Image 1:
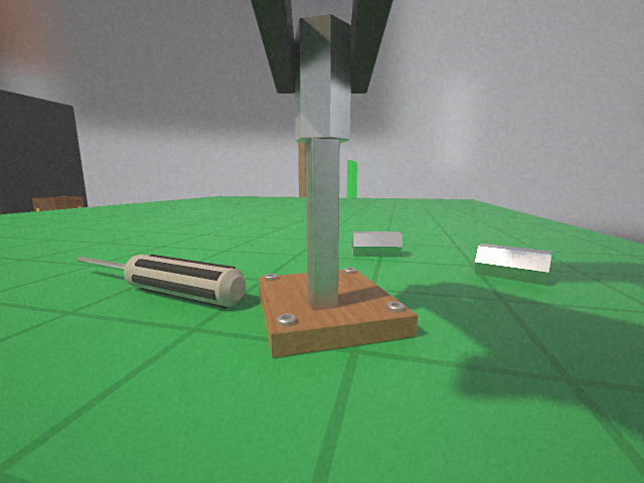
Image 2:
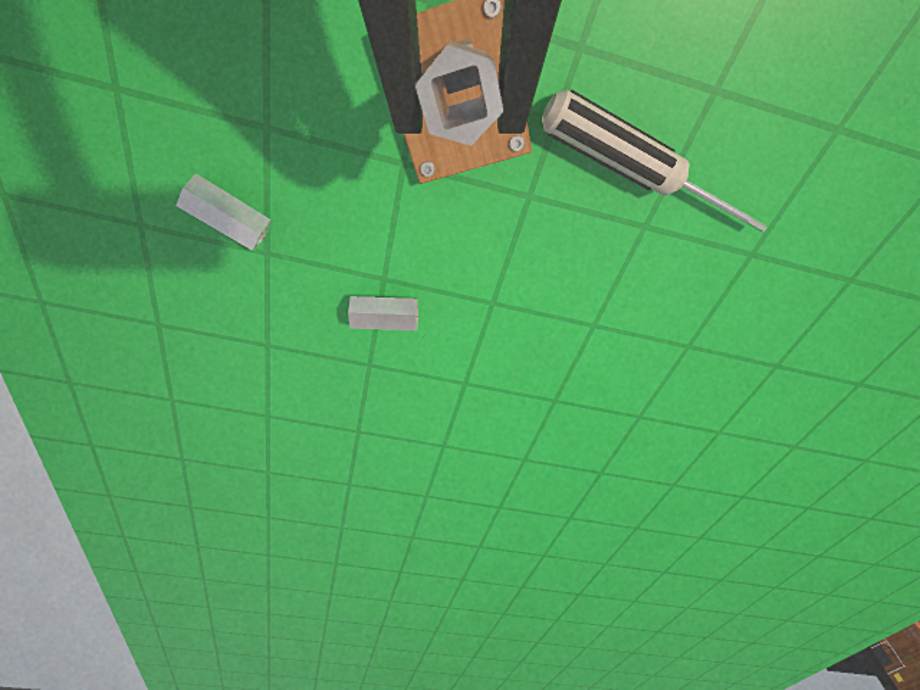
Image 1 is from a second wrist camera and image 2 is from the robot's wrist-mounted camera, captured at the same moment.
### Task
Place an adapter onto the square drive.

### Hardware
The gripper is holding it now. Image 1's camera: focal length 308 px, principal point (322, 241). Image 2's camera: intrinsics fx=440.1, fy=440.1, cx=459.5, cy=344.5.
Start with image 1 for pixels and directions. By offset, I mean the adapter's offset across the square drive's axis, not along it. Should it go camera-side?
Yes.

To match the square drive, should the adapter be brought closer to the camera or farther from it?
Closer

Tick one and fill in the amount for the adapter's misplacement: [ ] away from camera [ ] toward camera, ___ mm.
Away from camera, 3 mm
